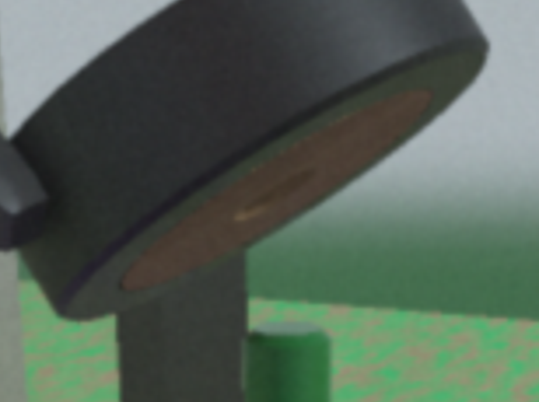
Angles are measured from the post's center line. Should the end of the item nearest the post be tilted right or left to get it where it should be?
left
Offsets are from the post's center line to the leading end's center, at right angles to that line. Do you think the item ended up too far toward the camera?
Yes
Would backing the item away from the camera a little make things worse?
No
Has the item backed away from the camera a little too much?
No
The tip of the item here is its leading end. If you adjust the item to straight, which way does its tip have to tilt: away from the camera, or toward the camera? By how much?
Away from the camera, 17 degrees
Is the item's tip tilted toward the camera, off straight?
Yes.
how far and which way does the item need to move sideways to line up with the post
1.0 mm right
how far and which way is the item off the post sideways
1.0 mm left
